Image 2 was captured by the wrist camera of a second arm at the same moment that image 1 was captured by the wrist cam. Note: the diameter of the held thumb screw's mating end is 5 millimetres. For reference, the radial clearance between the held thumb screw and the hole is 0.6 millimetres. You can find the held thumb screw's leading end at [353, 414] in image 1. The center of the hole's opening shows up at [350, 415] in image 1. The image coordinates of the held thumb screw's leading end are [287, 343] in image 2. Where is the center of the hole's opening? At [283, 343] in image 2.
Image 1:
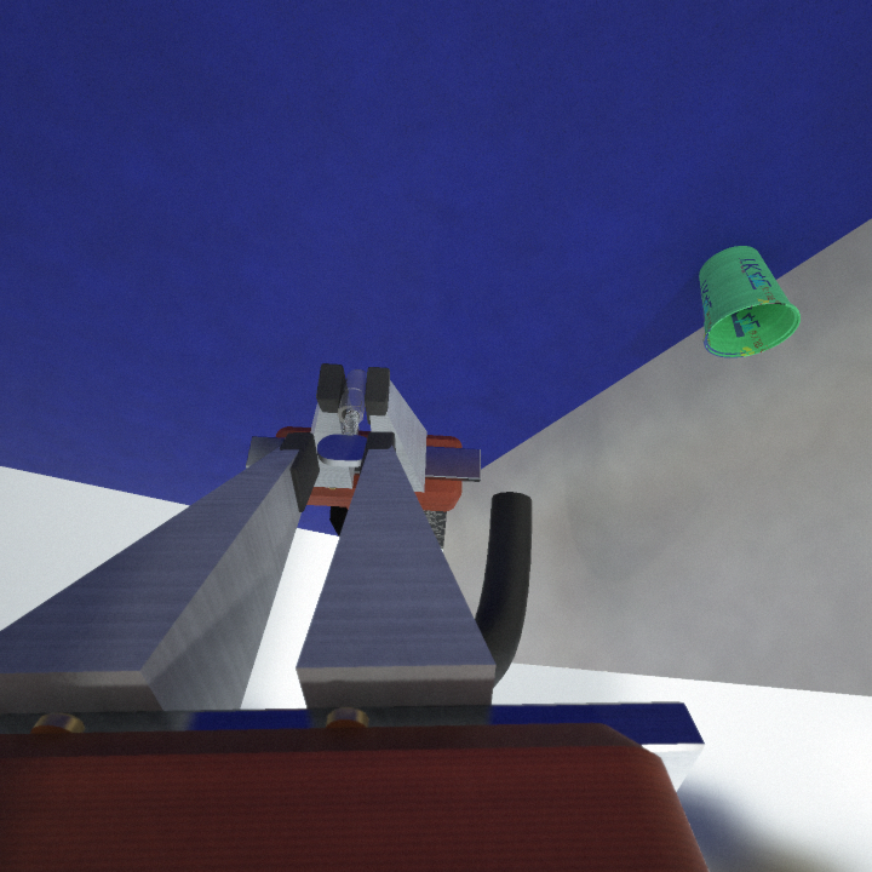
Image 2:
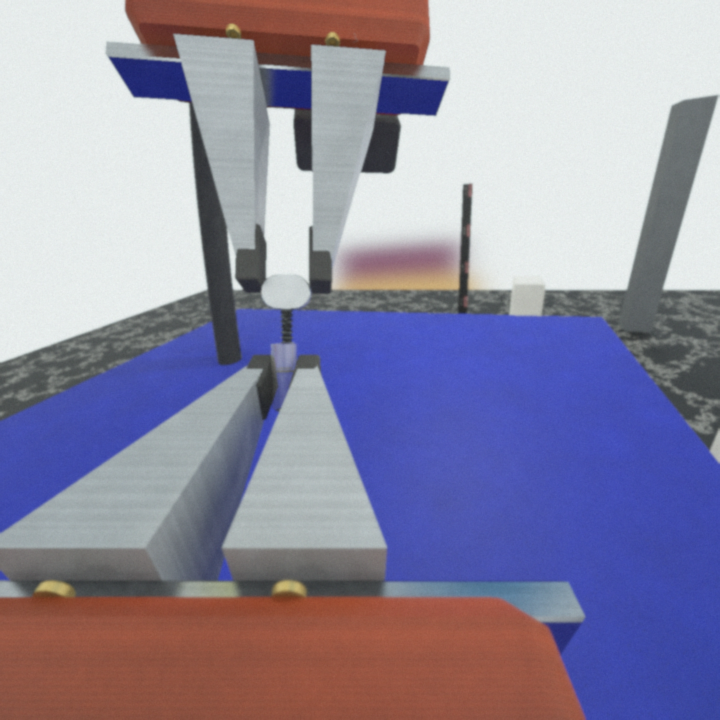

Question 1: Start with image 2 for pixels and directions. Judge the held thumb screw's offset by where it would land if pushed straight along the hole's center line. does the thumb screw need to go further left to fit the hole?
yes
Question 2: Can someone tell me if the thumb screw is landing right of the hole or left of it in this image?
It's landing right of it.
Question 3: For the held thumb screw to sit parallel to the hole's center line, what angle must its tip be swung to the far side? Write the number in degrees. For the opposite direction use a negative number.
1
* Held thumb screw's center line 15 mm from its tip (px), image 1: [346, 443]
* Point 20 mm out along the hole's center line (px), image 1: [341, 455]
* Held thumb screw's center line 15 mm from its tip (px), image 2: [286, 301]
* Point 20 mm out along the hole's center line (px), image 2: [282, 287]
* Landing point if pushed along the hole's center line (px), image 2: [287, 343]
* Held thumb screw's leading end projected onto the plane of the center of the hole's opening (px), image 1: [353, 414]
